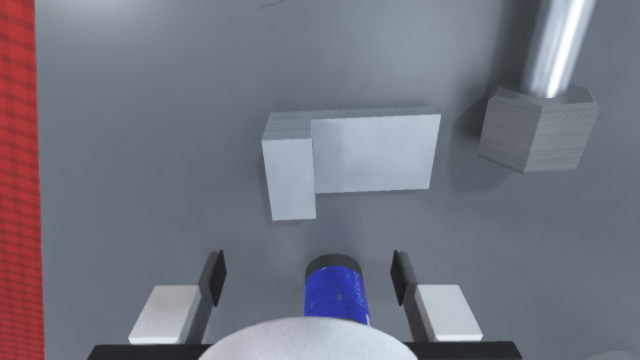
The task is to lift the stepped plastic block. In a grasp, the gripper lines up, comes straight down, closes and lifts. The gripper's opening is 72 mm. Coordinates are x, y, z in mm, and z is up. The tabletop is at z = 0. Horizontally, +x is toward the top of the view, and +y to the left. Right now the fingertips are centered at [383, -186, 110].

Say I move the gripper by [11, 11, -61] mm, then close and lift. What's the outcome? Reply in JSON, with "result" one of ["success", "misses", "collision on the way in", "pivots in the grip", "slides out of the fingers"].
{"result": "misses"}
